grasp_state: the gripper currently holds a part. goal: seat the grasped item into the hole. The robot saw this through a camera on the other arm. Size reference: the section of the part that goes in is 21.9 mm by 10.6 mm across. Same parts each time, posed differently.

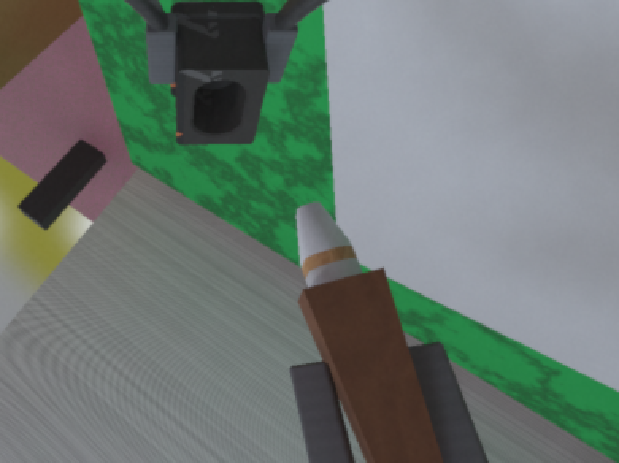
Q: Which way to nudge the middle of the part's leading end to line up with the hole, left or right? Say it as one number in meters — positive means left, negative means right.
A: 0.0186
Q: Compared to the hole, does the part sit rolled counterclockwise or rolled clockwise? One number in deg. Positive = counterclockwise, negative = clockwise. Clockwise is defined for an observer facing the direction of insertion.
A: 11.2
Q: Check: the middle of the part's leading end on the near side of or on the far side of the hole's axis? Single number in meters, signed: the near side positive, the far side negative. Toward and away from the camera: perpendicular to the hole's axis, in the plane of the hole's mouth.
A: -0.0045
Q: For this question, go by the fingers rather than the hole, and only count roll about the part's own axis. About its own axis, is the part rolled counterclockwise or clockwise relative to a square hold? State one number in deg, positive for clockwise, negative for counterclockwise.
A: 10.9
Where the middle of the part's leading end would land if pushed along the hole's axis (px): (288, 111)

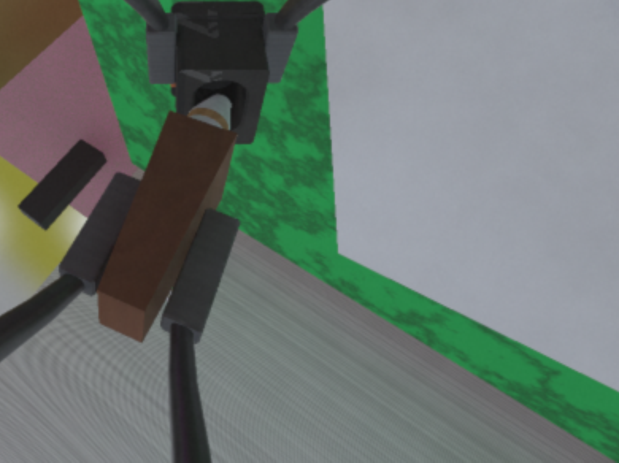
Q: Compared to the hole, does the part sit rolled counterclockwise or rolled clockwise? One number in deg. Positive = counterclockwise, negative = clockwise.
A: -2.6
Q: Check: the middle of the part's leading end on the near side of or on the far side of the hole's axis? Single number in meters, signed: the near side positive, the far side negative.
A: 0.0025
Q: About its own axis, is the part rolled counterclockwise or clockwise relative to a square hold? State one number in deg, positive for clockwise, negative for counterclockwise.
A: -1.6
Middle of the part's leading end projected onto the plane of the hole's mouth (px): (218, 105)

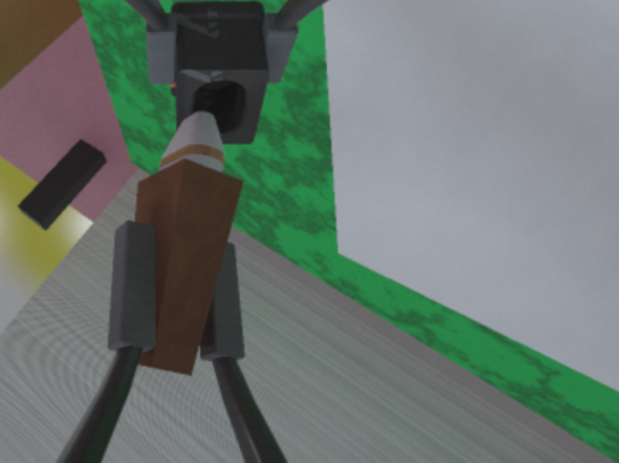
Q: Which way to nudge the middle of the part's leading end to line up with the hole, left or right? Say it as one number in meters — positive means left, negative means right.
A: -0.0058
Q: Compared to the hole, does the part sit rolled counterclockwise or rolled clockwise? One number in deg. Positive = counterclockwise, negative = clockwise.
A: -29.5
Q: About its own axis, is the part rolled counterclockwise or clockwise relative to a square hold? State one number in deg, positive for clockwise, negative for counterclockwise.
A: -0.6
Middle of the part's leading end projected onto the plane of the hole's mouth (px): (197, 111)

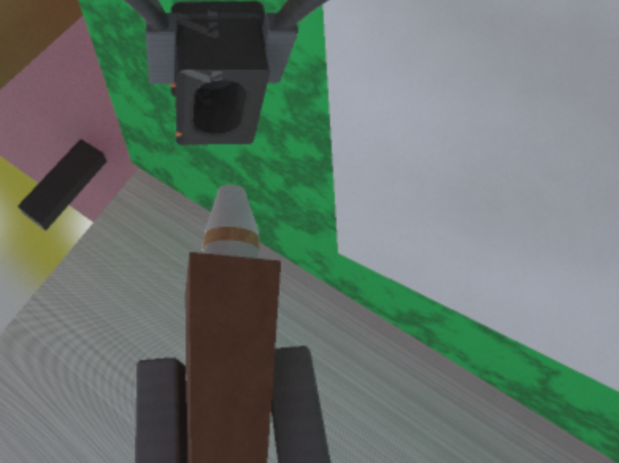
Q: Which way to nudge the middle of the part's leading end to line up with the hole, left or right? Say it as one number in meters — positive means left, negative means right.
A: 0.0008
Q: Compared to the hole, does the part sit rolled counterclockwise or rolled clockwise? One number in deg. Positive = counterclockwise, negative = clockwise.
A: -0.6
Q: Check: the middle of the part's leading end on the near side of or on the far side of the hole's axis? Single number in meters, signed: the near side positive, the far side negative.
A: 0.0094
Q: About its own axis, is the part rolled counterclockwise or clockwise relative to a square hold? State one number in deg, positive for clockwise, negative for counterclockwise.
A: 16.2
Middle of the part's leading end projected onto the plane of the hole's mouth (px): (220, 89)
